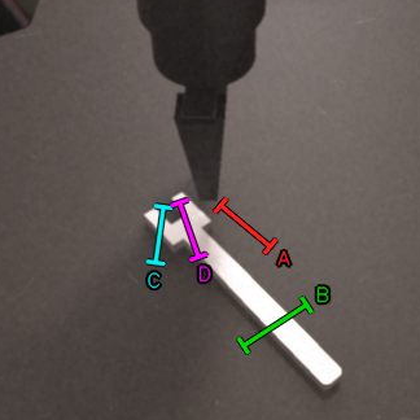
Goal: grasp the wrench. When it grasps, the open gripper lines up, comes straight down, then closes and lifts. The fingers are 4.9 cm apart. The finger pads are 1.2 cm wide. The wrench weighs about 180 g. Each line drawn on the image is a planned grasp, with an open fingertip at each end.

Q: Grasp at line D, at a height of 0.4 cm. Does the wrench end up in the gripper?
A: No
